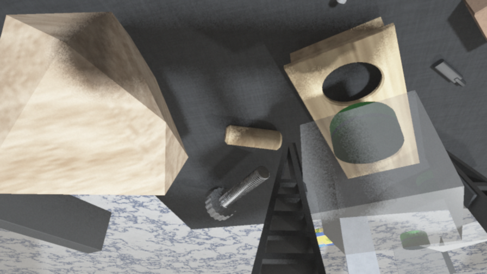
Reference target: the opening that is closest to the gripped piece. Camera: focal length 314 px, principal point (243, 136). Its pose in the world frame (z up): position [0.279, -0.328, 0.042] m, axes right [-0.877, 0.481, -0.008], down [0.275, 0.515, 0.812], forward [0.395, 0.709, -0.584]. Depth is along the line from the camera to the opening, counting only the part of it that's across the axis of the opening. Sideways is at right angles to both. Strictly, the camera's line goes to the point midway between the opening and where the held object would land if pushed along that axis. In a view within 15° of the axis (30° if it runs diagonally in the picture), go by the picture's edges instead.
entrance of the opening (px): (351, 85)
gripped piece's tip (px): (361, 121)
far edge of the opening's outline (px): (356, 103)
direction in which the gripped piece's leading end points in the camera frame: [0.01, -0.81, 0.58]
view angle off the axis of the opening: 48°
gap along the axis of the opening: 25.0 mm
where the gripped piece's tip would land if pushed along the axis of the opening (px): (351, 85)
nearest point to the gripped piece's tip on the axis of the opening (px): (361, 121)

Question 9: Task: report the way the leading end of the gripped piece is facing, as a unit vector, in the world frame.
[0.00, 0.00, -1.00]

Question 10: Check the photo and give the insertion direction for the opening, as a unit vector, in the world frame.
[0.00, 0.00, -1.00]

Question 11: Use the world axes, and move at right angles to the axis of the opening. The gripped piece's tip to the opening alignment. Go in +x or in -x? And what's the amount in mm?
0.0 mm

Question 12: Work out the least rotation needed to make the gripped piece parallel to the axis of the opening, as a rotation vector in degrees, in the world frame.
[0, 0, 0]

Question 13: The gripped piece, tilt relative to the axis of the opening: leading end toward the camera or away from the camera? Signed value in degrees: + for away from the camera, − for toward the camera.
0

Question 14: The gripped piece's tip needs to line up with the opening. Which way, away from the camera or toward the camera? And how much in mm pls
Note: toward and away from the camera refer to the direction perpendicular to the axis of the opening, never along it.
away, 0.1 mm
